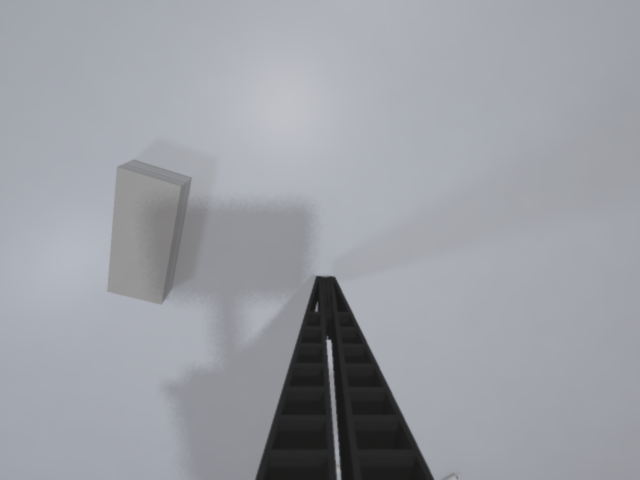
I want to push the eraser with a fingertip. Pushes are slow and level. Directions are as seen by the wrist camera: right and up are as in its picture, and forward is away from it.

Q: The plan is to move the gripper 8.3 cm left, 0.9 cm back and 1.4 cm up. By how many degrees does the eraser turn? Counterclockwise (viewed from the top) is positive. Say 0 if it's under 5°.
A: -30

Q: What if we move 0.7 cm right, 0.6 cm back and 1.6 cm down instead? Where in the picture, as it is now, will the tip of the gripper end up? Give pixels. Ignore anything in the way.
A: [340, 322]

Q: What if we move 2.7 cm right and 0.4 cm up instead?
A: [380, 278]

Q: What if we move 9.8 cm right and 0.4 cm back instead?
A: [532, 287]
